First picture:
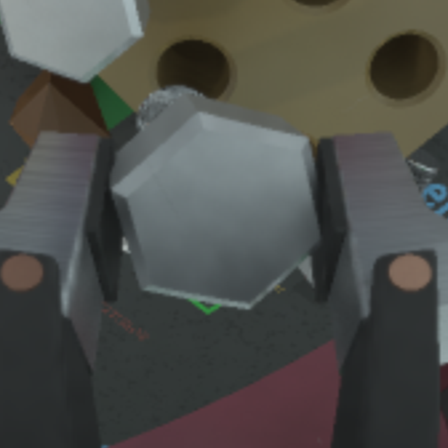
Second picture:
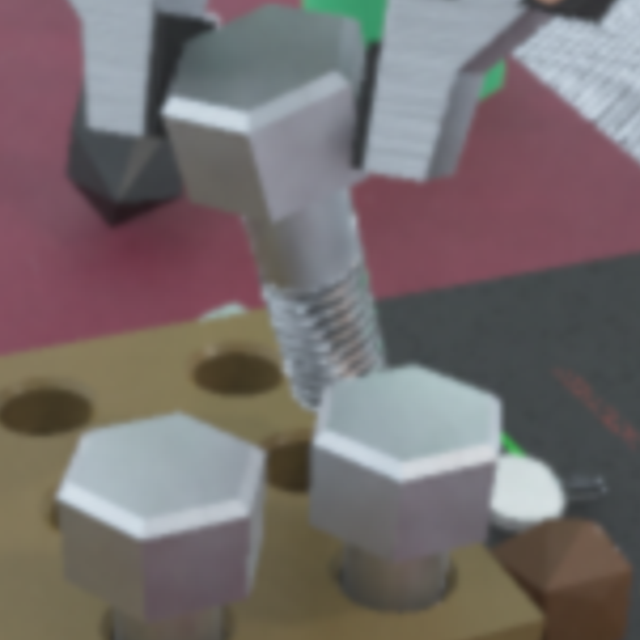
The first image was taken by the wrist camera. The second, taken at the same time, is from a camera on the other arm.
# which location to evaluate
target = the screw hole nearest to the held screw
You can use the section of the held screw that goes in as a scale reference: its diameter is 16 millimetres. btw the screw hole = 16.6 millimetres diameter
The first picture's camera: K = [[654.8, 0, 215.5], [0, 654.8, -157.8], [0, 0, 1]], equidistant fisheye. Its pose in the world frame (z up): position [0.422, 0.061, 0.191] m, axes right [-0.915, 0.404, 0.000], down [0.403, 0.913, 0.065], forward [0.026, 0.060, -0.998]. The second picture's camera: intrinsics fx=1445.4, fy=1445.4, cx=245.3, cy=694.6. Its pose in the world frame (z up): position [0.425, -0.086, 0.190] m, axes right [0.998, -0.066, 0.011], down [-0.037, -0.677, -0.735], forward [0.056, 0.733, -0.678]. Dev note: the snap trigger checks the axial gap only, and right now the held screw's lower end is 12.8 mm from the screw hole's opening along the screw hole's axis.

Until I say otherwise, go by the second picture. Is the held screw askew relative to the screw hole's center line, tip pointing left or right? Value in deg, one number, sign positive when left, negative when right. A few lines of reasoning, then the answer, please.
Tip at (340, 382)
50 mm back along its center line: (270, 103)
If it were straight, that would be at (360, 60)
The difference has a component of 86.9 px left
At about 7.39 px/mm, that's 86.9 / 7.39 = 11.8 mm
Its tail end leans asin(11.8 / 50) = 14° that way, so its tip points right
Final answer: -14
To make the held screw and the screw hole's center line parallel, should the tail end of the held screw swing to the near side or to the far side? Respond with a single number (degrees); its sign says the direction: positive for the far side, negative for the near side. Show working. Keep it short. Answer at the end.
If it were straight, the held screw would be seen about 60° from end-on
It's seen about 49° from end-on
Its tail end leans 60 - 49 = 11° to the near side, so its tip points to the far side
Final answer: 11
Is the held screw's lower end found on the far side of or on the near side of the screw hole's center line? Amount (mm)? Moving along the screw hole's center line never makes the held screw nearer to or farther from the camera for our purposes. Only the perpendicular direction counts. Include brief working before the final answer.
The second picture: tip at (340, 382), screw hole at (308, 460)
The first picture: tip at (174, 121), screw hole at (192, 76)
Let g be the gap along the axis, d the offset away from the second picture's camera, and s the offset to the right in the second picture
s ≈ 4.4 mm
In the second picture it looks 12.7 mm out along the axis: 0.83 g + 0.55 d - 0.01 s = 12.7
In the first picture it looks 9.8 mm out along the axis: 0.41 g + 0.85 d + 0.33 s = 9.8
Solving: g = 13.0 mm, d = 3.5 mm
Final answer: far side, 3.5 mm
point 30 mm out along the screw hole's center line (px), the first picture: (187, 143)
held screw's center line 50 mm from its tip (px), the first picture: (217, 203)
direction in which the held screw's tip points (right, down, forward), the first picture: [-0.17, 0.19, 0.97]
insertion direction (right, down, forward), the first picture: [0.00, -0.07, 1.00]
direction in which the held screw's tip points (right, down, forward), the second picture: [0.24, 0.58, 0.78]
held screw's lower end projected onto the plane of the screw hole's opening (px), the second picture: (335, 450)
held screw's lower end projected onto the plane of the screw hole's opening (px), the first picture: (178, 94)
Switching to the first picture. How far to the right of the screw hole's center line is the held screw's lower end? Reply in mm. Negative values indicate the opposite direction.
-2.8
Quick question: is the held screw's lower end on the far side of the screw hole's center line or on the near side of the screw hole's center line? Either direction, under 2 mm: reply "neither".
far side
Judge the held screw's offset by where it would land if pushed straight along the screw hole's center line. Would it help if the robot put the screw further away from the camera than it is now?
No
